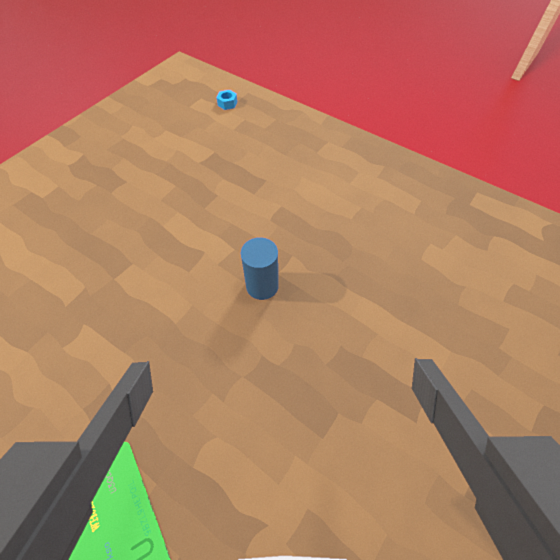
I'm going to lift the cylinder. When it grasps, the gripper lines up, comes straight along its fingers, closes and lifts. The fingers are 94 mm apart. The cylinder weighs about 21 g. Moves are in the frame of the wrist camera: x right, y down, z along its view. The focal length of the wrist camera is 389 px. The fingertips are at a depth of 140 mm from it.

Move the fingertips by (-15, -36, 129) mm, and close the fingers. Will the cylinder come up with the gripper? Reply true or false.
false

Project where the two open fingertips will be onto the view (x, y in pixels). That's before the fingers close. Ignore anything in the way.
(190, 278) and (326, 276)
